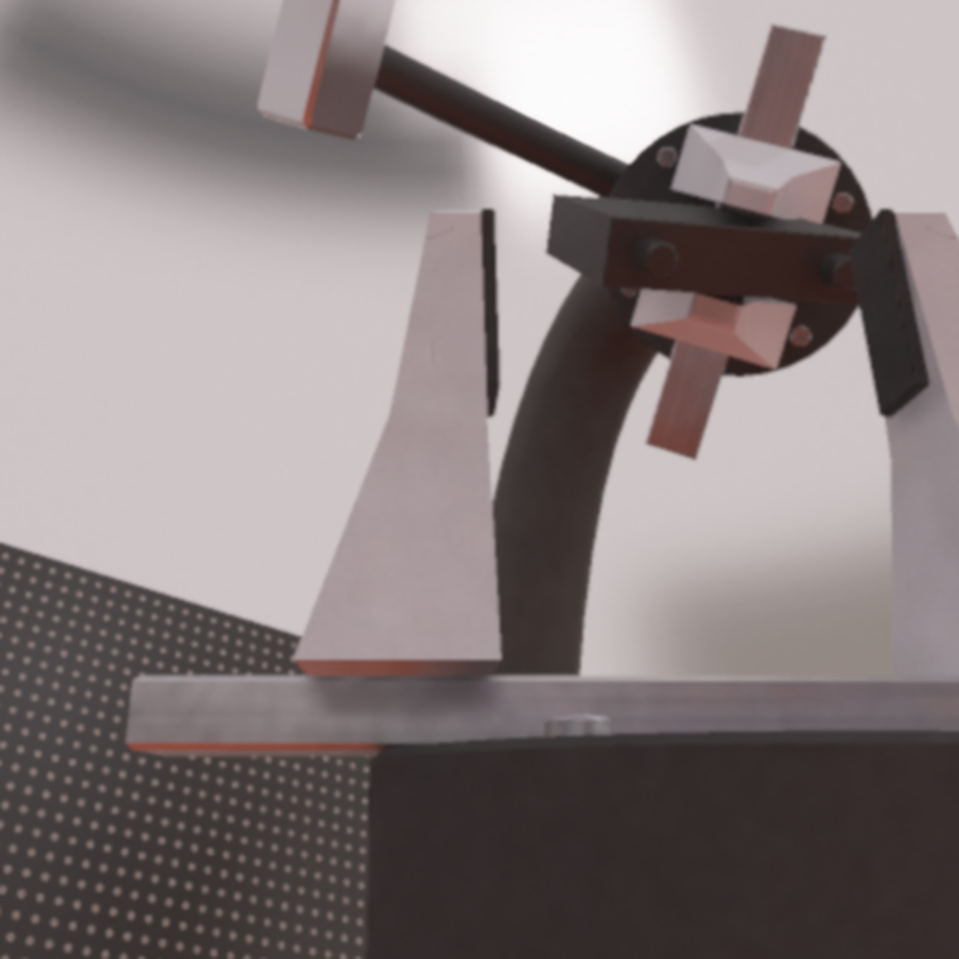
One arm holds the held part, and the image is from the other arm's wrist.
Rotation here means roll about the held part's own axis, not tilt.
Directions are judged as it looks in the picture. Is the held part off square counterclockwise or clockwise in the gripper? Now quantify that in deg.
Counterclockwise, 9 deg
